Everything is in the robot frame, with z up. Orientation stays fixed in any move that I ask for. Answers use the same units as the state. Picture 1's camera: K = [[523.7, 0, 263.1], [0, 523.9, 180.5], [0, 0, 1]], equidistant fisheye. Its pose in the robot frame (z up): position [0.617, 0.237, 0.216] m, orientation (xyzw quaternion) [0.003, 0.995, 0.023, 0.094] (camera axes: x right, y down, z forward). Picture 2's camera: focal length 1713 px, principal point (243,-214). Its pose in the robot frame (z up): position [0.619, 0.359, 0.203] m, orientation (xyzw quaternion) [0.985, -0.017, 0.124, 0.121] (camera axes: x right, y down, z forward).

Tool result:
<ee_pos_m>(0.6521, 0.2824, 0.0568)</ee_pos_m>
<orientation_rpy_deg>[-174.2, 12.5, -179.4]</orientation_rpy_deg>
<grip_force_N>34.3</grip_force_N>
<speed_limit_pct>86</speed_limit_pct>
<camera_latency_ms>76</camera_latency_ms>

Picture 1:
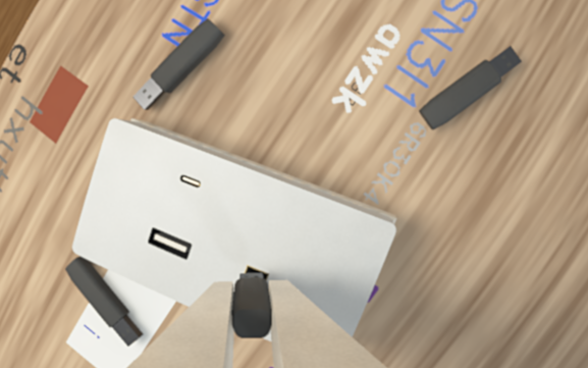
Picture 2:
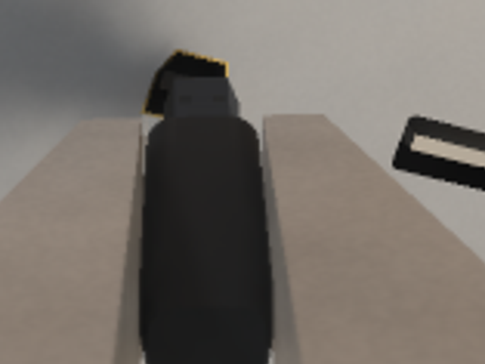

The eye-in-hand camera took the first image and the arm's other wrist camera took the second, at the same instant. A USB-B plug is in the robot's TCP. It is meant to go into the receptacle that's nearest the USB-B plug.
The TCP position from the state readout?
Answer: (0.6521, 0.2824, 0.0568)
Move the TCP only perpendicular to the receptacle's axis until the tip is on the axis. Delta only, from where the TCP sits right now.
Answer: (-0.0001, -0.0001, 0.0000)
